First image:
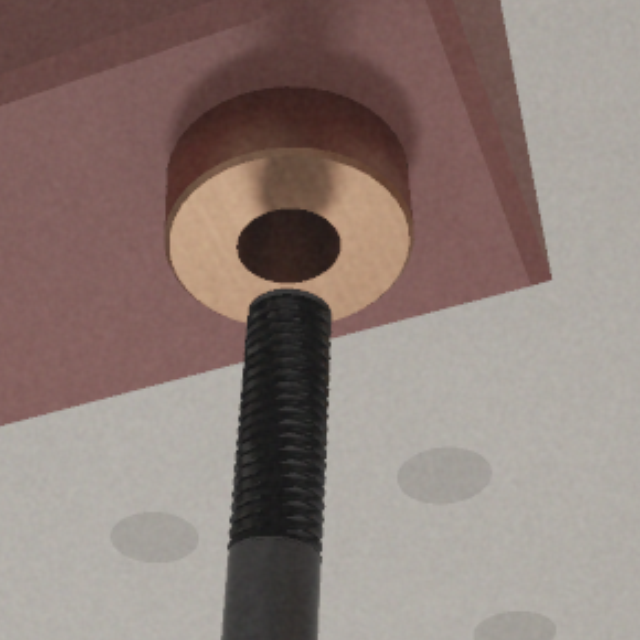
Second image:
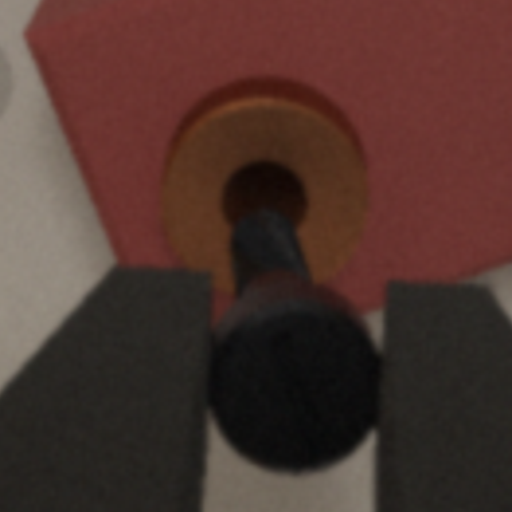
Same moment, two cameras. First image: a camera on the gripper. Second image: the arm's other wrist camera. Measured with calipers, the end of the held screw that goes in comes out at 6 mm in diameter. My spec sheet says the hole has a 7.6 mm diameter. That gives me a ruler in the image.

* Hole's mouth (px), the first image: (288, 246)
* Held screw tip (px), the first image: (289, 311)
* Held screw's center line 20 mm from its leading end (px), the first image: (273, 574)
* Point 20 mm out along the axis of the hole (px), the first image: (295, 466)
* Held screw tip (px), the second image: (264, 245)
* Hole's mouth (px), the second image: (264, 201)
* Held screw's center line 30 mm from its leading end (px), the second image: (289, 356)
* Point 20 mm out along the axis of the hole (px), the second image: (260, 294)
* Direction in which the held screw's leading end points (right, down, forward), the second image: [-0.06, -0.08, 1.00]
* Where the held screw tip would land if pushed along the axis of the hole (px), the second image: (265, 213)
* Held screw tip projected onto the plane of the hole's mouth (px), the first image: (287, 236)

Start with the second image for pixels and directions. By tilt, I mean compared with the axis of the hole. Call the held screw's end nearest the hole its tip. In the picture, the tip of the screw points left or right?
left

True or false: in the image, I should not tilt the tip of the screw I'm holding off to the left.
True

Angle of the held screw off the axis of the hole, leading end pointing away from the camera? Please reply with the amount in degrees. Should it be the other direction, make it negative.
7

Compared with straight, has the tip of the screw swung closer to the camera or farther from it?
farther

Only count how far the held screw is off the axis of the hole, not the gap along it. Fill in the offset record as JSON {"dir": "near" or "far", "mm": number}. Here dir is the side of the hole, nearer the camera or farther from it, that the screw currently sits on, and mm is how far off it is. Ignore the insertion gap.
{"dir": "far", "mm": 1.0}

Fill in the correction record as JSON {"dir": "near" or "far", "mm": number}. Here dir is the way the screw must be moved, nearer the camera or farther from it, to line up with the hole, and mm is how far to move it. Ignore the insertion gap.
{"dir": "near", "mm": 1.0}

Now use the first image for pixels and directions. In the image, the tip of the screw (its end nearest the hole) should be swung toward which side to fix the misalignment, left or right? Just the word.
left

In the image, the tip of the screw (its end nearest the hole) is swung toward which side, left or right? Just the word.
right
